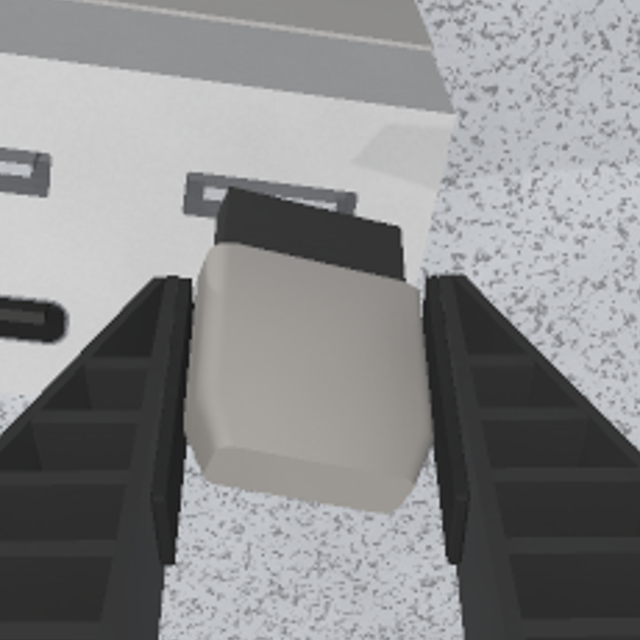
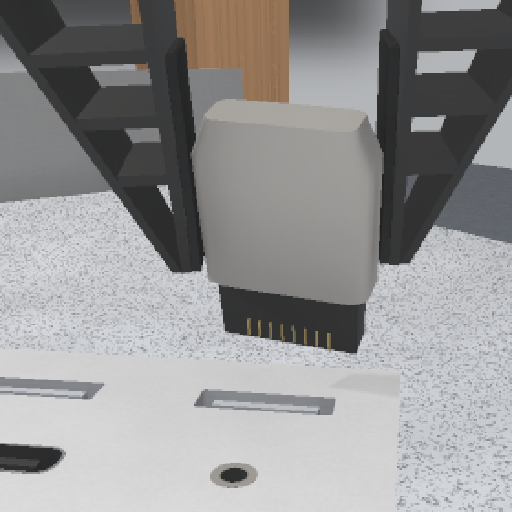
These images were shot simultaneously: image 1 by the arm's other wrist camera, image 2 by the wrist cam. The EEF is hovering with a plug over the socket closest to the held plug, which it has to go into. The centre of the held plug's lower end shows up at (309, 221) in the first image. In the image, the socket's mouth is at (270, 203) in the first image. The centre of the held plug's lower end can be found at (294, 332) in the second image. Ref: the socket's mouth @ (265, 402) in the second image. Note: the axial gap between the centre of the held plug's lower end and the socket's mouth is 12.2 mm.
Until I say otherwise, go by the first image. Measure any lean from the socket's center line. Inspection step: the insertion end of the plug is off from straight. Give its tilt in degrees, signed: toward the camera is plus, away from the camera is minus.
17°

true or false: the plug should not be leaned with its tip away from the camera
false
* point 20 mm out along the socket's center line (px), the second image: (262, 298)

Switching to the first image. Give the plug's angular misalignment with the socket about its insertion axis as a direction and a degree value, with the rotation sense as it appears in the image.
clockwise 9 deg

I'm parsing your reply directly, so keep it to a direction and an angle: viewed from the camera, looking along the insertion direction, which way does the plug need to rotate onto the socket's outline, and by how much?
counterclockwise 9°
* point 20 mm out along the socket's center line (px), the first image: (270, 274)
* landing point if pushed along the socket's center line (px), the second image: (294, 393)
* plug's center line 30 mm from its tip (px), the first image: (309, 406)
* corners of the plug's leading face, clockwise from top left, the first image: (229, 184), (401, 225), (384, 255), (215, 216)

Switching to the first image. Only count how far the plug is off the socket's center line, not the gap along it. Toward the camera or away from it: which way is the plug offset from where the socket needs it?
Toward
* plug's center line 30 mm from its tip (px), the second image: (287, 178)

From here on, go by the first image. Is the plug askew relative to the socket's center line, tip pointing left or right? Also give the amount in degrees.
right, 2°
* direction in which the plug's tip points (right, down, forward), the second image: [0.04, 0.73, 0.68]
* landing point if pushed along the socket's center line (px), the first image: (306, 181)

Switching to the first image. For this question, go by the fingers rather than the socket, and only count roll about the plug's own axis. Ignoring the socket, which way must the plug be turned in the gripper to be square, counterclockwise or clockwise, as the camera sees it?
It must be turned counterclockwise in the gripper.

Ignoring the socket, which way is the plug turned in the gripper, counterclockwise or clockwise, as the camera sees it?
It's turned clockwise in the gripper.
